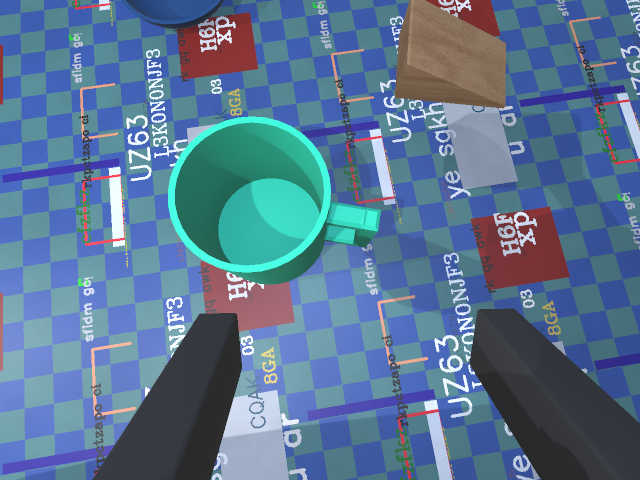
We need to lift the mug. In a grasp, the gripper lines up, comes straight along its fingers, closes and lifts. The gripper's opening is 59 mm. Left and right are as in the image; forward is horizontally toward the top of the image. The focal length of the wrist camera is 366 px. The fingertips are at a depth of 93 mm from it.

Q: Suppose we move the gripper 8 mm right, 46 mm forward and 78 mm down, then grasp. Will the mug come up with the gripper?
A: No

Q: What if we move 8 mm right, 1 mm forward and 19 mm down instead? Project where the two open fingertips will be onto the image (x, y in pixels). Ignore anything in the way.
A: (279, 331) and (473, 328)
